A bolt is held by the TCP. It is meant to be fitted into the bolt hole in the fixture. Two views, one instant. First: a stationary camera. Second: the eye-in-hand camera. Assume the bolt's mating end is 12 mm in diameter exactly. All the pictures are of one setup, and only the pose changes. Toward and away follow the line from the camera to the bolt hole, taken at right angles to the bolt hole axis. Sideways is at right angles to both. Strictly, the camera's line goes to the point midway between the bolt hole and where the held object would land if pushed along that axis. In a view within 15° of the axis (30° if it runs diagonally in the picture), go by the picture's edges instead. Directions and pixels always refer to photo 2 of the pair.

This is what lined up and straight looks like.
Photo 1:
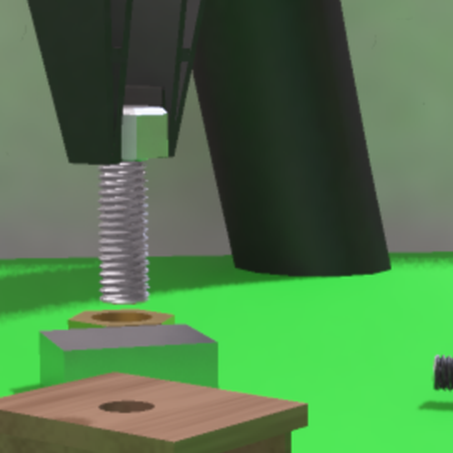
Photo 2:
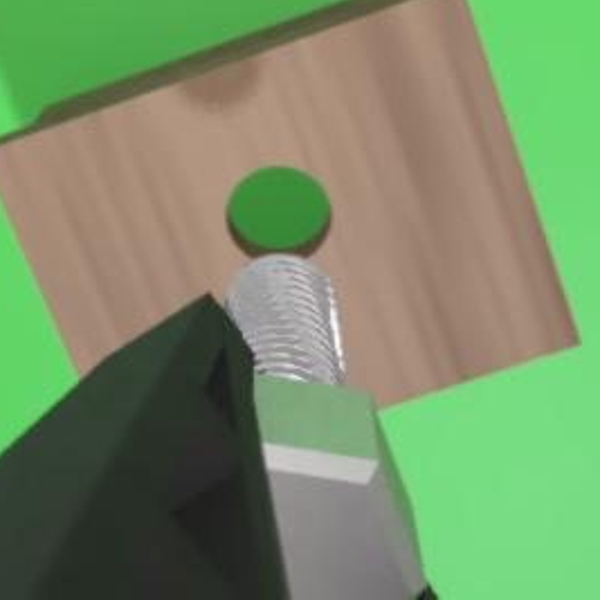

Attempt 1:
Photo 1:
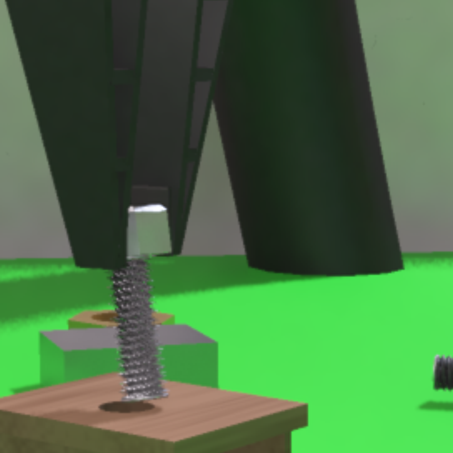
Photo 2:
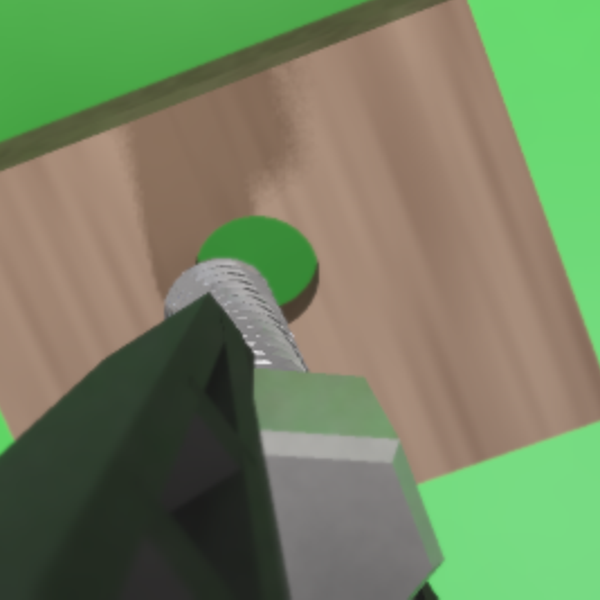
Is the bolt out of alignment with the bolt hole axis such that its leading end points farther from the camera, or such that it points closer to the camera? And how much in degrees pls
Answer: 2 degrees farther

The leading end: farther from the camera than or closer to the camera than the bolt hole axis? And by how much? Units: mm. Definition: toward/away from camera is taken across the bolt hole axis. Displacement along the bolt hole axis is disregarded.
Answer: 3.2 mm farther

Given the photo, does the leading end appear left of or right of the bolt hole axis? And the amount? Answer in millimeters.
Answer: 3.9 mm left

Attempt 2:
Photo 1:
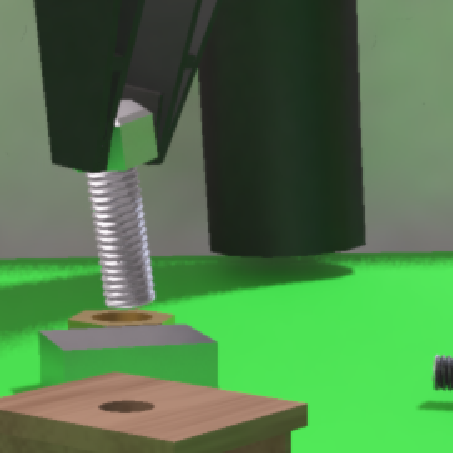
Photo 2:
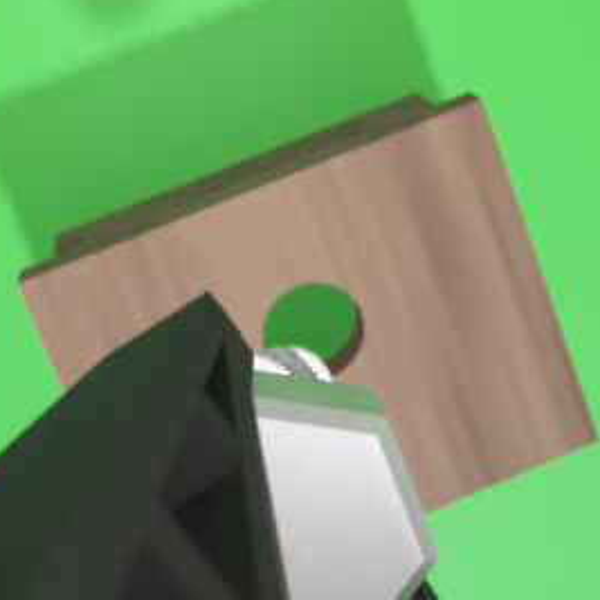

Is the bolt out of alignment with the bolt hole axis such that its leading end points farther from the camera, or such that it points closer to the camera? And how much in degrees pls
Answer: 13 degrees farther

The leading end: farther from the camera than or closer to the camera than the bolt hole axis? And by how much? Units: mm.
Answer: 5.5 mm closer

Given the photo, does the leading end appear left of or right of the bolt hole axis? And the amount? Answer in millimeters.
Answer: 6.5 mm left

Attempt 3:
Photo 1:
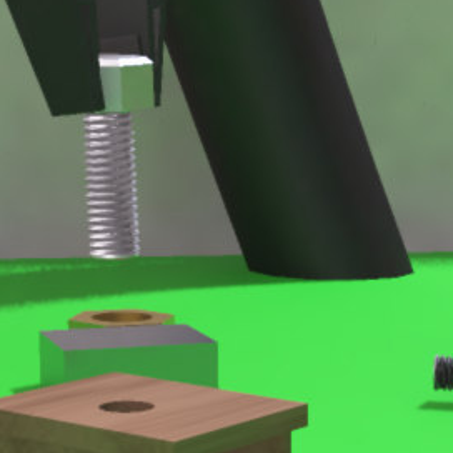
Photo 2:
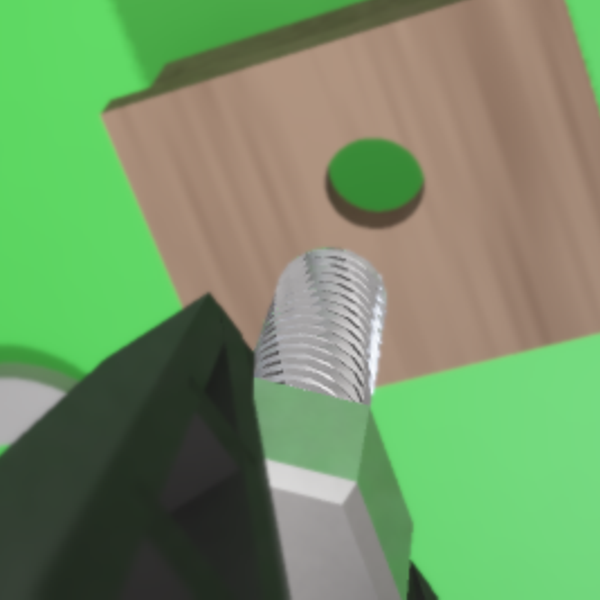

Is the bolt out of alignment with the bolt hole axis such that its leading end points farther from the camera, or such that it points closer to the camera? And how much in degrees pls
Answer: 3 degrees farther

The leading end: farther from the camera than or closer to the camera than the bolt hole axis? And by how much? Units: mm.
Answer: 3.4 mm closer

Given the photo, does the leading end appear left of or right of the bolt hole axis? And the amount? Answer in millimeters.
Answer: 2.8 mm left

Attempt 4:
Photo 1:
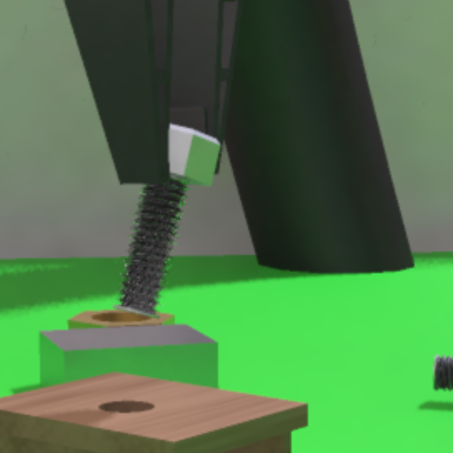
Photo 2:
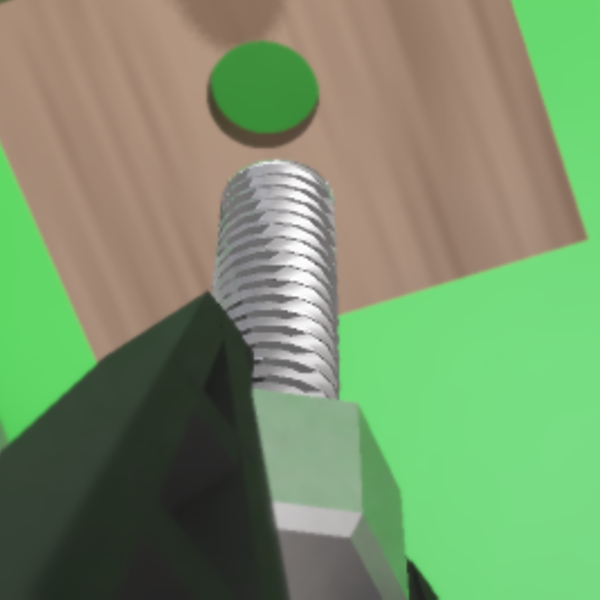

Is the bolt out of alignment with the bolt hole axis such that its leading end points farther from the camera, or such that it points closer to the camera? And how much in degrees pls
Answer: 16 degrees closer

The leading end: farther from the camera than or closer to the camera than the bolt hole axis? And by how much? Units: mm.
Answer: 4.0 mm farther

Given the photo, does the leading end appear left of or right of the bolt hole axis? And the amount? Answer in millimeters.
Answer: 3.7 mm right

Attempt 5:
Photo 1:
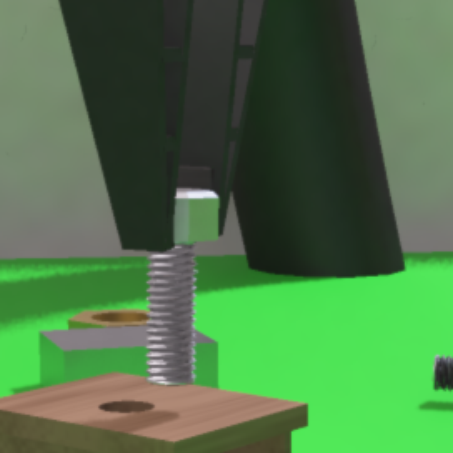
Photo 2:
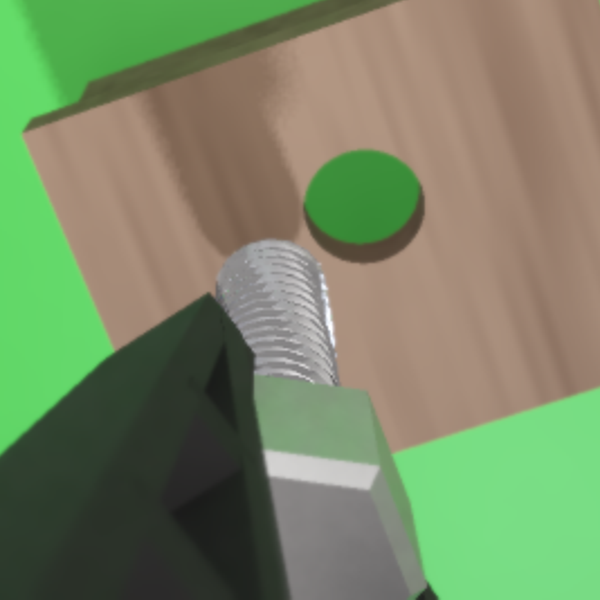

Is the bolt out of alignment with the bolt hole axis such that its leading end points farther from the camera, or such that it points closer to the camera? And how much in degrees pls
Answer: 2 degrees closer

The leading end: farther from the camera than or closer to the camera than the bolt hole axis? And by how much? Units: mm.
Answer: 5.3 mm farther

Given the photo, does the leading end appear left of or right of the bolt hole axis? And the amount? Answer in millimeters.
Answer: 10.9 mm left
